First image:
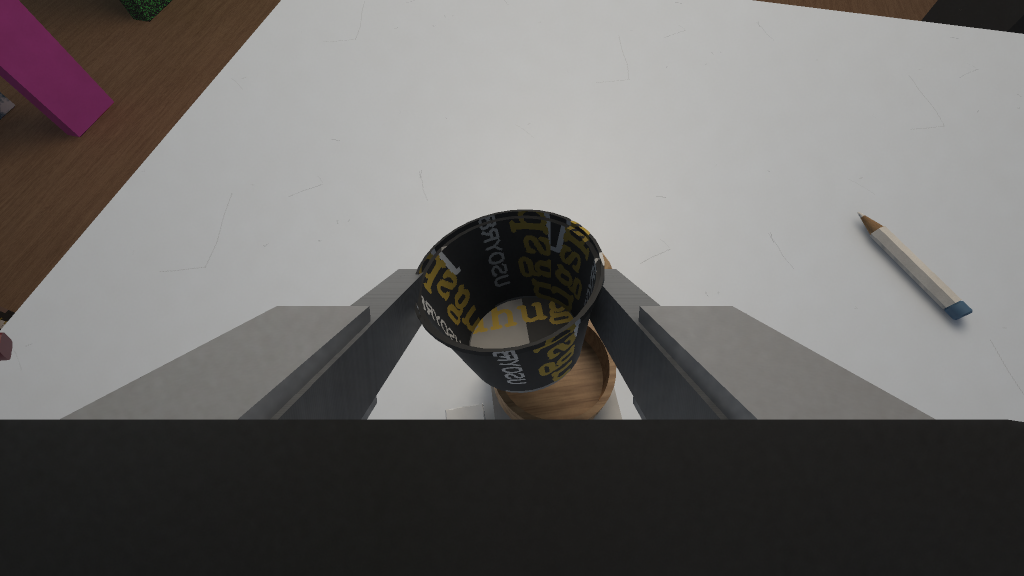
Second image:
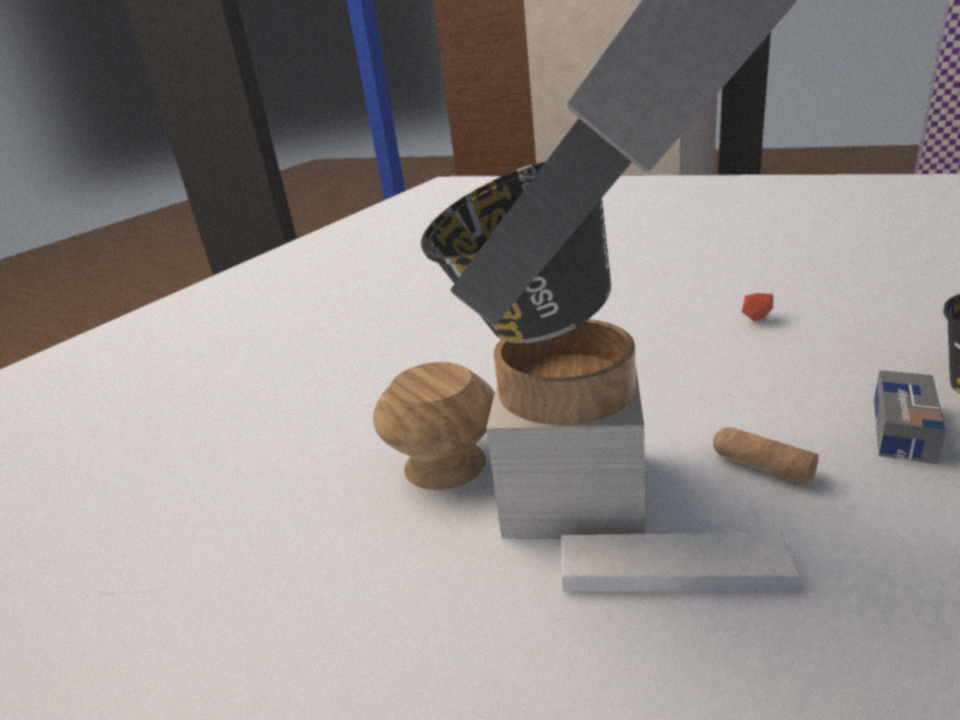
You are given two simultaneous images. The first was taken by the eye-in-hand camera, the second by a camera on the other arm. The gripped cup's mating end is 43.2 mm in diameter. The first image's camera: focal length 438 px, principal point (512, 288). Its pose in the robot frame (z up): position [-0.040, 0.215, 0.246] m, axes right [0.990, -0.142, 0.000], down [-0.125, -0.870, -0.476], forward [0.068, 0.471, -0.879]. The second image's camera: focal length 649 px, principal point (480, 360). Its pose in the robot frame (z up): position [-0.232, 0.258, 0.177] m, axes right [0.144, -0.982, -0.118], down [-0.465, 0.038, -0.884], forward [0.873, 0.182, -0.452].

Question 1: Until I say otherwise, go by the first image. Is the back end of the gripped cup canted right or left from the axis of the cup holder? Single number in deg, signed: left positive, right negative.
+12.5
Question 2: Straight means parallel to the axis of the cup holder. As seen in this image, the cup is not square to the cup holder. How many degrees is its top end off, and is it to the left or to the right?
12.5 degrees, to the left
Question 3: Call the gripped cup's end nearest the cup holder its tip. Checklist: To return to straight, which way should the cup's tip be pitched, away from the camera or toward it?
The tip should be pitched 12.1° away from the camera.
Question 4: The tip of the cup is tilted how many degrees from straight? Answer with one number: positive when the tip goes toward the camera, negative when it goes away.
+12.1°
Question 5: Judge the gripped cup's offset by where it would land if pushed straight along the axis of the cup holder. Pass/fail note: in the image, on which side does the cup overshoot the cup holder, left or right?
Left
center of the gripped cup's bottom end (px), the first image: (524, 340)
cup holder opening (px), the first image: (553, 363)
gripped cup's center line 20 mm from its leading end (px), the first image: (515, 307)
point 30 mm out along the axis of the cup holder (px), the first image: (560, 336)
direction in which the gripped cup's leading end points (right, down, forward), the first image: [0.18, 0.67, 0.72]
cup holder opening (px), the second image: (563, 346)
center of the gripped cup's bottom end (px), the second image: (549, 303)
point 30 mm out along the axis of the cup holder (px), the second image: (558, 270)
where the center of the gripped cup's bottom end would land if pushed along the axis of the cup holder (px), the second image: (554, 363)
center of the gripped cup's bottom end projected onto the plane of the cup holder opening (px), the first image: (523, 361)
